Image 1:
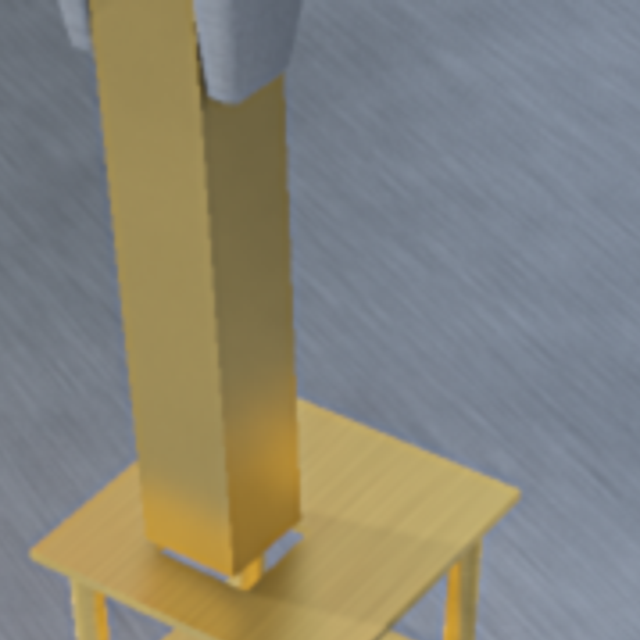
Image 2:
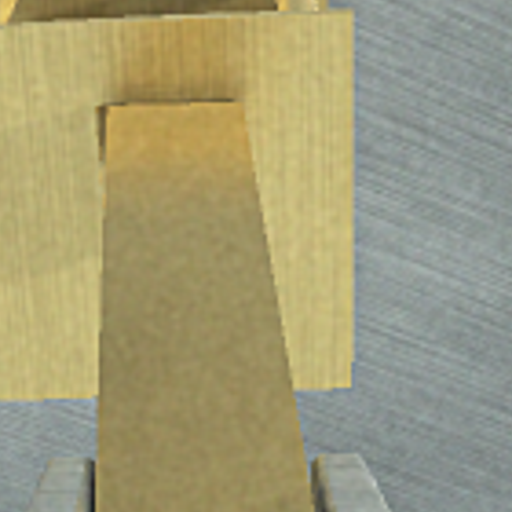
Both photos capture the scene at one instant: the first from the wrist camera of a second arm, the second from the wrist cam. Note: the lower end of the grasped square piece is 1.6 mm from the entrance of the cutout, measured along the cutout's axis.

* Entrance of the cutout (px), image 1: (232, 539)
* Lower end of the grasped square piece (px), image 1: (223, 529)
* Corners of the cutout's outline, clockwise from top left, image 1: (153, 548), (220, 489), (311, 529), (245, 591)
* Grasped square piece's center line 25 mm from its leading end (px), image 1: (213, 384)
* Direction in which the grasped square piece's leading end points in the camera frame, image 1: [0.05, 0.68, 0.73]
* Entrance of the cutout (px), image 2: (166, 164)
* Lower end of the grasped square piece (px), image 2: (176, 165)
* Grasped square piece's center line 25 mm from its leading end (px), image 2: (182, 258)
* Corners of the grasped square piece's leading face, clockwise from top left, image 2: (107, 105), (242, 102), (242, 223), (112, 226)
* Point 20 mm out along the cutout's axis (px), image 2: (164, 236)
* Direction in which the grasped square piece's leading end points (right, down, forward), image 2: [-0.05, -0.54, 0.84]
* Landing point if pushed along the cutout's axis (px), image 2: (176, 159)
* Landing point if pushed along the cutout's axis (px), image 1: (224, 538)
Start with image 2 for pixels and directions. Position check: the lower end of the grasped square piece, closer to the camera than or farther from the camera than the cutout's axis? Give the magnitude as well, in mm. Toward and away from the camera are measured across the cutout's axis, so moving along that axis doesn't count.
1 mm closer
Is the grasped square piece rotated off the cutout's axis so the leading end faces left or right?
Left
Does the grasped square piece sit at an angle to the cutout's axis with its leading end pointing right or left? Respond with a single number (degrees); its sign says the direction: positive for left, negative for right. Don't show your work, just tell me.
2
